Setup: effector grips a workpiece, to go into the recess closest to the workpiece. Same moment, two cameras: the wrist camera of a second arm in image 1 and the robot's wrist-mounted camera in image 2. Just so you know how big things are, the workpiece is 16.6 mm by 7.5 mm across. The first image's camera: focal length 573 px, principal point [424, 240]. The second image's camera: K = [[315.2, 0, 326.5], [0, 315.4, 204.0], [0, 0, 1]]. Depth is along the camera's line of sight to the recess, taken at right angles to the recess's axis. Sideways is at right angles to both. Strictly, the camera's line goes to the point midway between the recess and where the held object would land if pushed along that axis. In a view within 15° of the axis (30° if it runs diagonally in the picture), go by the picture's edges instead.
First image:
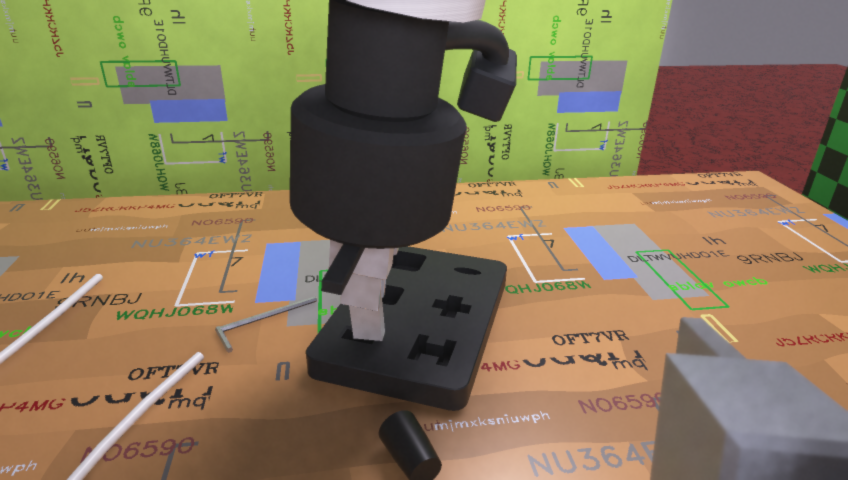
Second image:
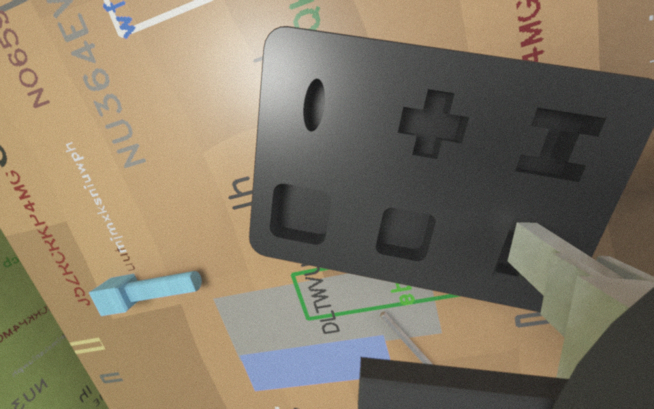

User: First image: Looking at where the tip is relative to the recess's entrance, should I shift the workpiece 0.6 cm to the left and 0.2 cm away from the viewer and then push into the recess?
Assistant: Not yet. Swing the workpiece's tail end 3° to the right and 6° away from the viewer, pivoting on its tip. Turn it 7° clockwise, as seen from its tail end. Then make that move, and guide it straight in.
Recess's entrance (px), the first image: [358, 334]
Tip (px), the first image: [369, 335]
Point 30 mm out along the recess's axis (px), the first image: [356, 290]
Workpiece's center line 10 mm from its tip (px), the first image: [367, 322]
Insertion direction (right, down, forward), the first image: [-0.02, 0.88, 0.47]
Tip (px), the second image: [521, 242]
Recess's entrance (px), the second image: [515, 256]
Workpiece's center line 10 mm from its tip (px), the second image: [537, 254]
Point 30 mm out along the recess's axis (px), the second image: [558, 301]
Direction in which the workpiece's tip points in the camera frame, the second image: [0.01, -0.34, 0.94]
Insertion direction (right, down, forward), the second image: [0.13, -0.31, 0.94]
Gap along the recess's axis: 0.1 cm
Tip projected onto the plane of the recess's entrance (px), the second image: [520, 241]
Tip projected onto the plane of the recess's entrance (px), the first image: [369, 336]
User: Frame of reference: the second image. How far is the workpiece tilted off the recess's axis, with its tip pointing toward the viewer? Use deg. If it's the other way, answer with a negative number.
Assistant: 6
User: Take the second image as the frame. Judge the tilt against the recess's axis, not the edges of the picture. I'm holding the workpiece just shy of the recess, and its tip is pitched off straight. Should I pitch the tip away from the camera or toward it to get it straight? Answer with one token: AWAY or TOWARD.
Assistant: AWAY
